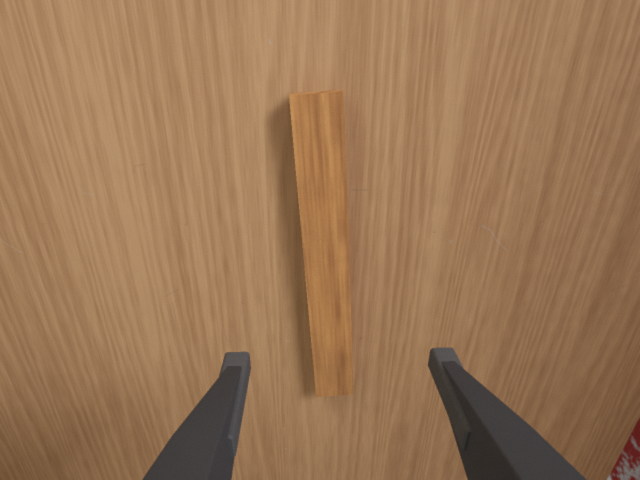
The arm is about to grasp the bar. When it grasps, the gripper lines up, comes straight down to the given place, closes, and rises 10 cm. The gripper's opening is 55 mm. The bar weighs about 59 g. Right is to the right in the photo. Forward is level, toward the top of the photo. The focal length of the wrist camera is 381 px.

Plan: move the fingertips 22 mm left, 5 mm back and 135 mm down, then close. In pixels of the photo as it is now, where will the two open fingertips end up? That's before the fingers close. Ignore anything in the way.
(243, 215) and (330, 214)

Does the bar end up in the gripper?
No.

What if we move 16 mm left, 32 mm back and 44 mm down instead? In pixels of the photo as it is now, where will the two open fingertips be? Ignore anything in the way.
(233, 346) and (356, 343)

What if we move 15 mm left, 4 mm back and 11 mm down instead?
(209, 347) and (373, 344)

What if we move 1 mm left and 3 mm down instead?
(247, 353) and (421, 350)
